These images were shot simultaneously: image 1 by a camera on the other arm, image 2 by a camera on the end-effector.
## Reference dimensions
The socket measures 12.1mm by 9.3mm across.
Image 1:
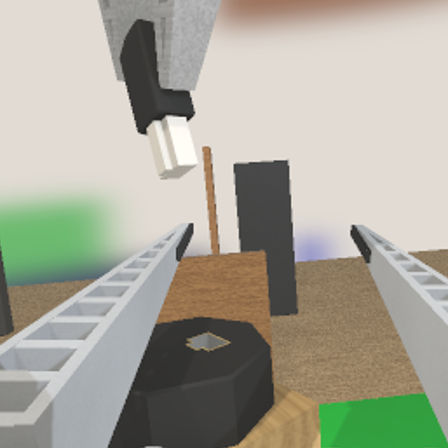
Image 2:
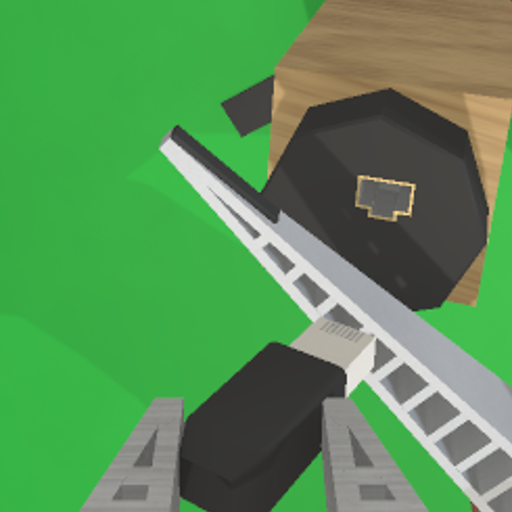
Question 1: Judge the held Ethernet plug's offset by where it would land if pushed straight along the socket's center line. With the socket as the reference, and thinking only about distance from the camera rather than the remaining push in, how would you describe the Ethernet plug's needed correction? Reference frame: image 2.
Closer to the camera

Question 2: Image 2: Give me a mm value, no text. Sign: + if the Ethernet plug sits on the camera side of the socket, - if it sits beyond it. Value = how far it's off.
-4.5

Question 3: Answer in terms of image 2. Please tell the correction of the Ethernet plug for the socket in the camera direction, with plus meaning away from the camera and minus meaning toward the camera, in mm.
-4.5 mm

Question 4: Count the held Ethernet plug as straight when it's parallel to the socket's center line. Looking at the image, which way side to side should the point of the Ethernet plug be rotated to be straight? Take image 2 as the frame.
Left
